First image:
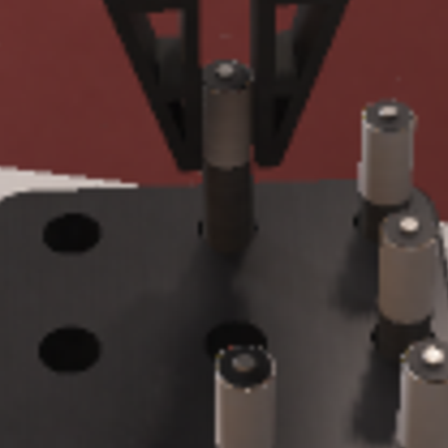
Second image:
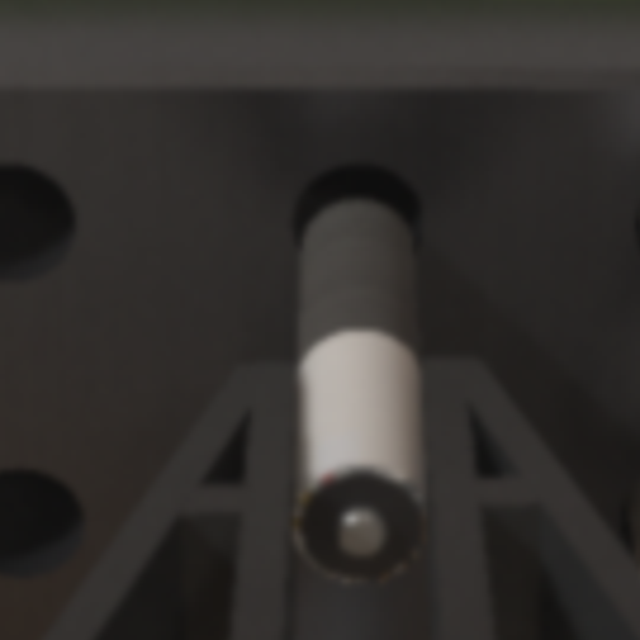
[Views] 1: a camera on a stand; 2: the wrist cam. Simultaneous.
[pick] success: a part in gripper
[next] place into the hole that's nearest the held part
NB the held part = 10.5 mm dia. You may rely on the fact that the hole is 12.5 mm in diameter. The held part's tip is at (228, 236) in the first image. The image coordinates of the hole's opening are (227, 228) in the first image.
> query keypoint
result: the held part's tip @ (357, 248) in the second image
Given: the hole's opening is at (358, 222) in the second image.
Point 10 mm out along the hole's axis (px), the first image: (227, 193)
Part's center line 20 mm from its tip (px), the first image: (227, 165)
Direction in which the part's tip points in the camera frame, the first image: [0.04, 0.82, 0.57]
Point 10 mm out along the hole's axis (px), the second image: (359, 275)
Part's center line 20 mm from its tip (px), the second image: (359, 360)
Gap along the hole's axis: 0 mm
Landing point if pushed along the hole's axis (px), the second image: (357, 247)
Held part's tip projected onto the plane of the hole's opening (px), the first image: (228, 237)

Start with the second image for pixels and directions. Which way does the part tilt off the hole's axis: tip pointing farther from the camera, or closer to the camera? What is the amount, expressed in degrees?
0 degrees

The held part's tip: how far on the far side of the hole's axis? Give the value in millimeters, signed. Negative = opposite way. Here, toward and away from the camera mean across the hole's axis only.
3

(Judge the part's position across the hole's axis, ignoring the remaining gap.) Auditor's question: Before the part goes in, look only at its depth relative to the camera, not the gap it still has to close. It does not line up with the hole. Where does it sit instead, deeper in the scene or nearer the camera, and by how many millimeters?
Deeper in the scene, 3 mm

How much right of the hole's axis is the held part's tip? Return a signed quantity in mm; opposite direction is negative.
0
